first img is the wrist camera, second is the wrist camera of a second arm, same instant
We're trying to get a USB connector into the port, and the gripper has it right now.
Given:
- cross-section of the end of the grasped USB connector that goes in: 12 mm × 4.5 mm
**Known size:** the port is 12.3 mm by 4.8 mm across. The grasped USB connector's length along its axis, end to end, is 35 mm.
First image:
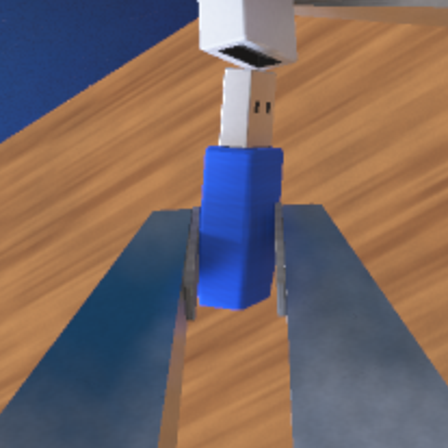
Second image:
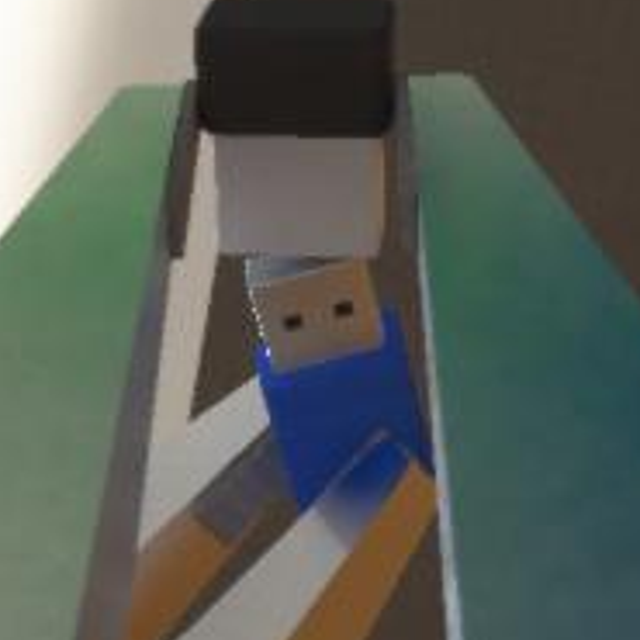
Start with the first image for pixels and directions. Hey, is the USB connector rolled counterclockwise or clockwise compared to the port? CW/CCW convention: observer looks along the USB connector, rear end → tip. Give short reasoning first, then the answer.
Across its tip, its midline runs from x=238, y=69 to x=265, y=70
Matched to the port, that would run from x=239, y=69 to x=263, y=70
So it's rolled about 12° clockwise
=> Clockwise

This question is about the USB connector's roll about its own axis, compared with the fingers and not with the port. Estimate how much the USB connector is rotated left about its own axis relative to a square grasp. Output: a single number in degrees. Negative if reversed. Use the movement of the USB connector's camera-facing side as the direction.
19

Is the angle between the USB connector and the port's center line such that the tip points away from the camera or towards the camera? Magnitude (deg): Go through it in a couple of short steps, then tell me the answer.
If it were straight, the USB connector would be seen about 73° from end-on
It's seen about 88° from end-on
Its rear end leans 88 - 73 = 15° away from the camera, so its tip points towards the camera
=> 15° towards
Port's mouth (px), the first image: x=250, y=56
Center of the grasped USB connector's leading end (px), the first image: x=251, y=70
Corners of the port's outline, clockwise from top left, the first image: x=216, y=50, x=242, y=43, x=283, y=62, x=258, y=68
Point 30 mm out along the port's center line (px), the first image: x=261, y=250
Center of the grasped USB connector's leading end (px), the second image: x=303, y=258
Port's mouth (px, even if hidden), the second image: x=302, y=237
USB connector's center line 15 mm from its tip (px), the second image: x=334, y=368
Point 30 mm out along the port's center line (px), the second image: x=310, y=504
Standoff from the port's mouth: 2.2 mm
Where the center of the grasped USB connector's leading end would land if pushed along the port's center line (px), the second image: x=302, y=238
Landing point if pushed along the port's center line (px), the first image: x=250, y=56
